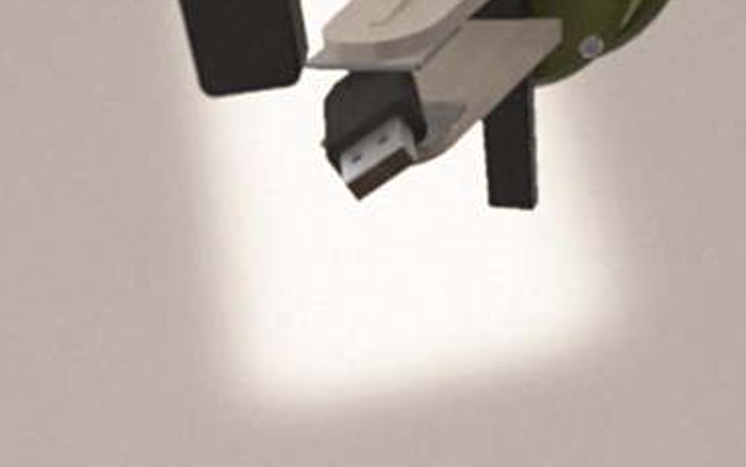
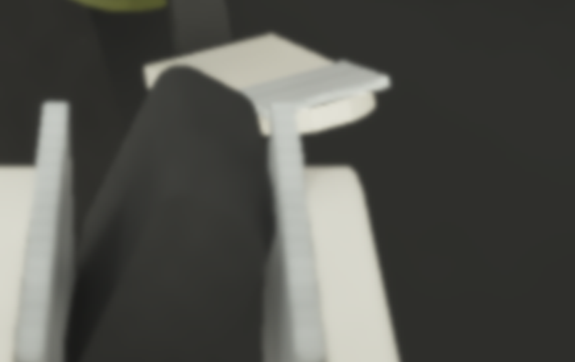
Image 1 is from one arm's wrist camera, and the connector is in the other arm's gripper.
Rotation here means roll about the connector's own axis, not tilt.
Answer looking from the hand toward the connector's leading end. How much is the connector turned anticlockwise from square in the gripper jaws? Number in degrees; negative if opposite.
-27
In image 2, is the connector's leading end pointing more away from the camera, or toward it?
away
